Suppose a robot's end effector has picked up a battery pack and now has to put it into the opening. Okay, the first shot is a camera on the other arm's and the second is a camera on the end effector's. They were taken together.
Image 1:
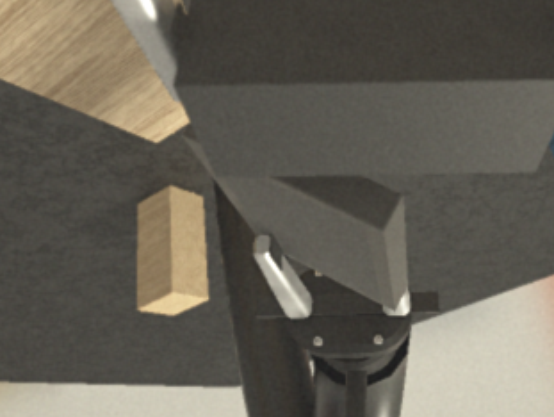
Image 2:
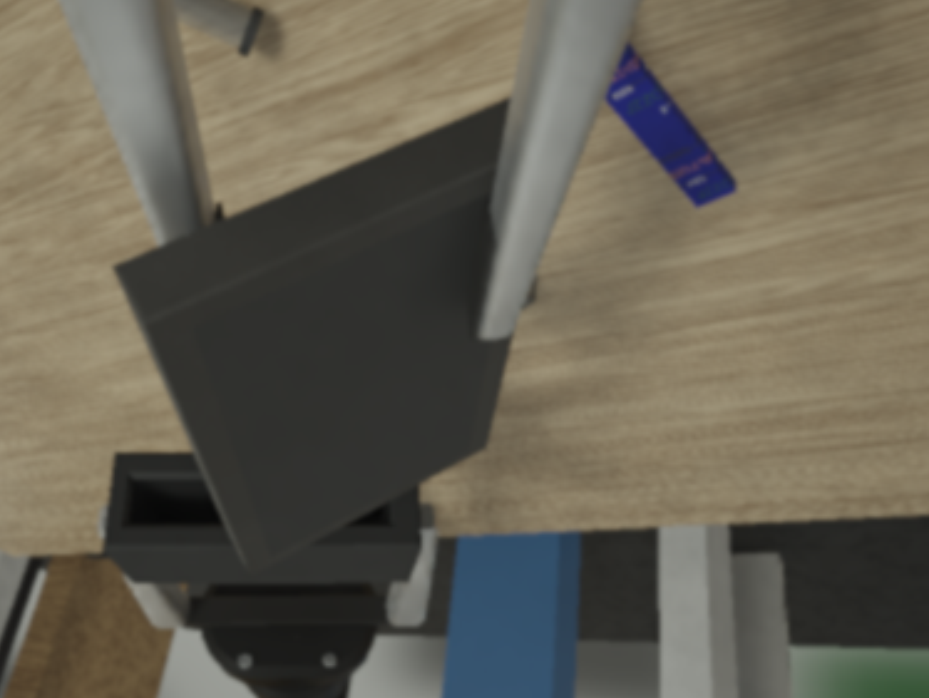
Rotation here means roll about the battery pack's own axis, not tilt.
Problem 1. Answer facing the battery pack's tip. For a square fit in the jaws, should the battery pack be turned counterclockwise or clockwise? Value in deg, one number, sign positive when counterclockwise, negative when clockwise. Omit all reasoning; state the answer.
29
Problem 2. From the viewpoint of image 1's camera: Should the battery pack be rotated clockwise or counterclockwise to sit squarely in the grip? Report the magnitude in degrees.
Counterclockwise, 29°
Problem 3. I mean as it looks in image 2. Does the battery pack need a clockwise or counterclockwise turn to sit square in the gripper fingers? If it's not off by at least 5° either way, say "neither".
Clockwise
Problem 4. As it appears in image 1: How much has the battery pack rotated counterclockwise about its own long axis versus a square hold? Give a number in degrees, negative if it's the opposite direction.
-29
